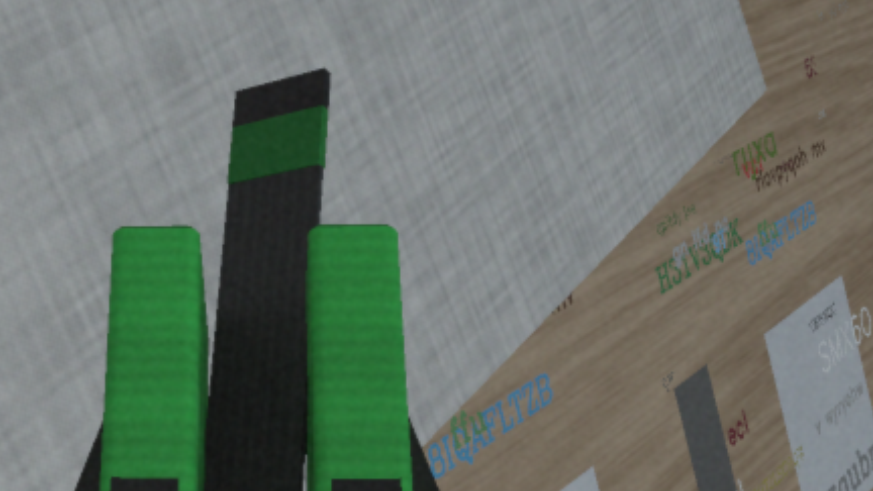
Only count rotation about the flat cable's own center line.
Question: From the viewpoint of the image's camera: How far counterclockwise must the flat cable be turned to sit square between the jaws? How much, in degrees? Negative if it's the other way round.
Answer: -32
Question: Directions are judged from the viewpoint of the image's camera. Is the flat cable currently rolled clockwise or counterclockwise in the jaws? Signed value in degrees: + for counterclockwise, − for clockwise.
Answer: 32
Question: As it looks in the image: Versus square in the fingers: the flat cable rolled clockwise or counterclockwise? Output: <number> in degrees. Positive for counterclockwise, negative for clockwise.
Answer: 32
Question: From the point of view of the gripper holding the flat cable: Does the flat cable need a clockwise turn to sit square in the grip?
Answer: yes
